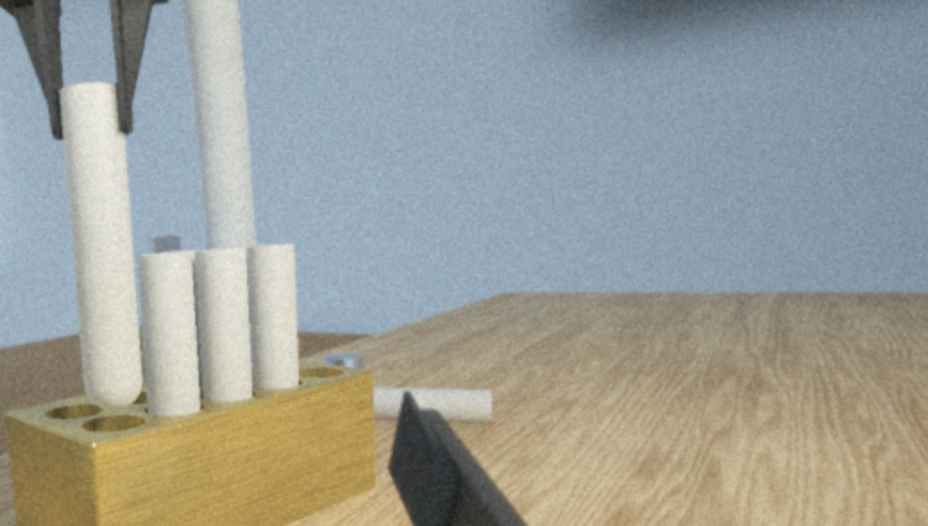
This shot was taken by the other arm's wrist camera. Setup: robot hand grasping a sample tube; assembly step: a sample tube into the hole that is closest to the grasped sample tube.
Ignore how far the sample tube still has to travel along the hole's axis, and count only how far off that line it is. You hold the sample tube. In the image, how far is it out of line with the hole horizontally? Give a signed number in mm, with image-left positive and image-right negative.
-1 mm
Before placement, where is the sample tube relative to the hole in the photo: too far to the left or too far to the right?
It's too far to the right.
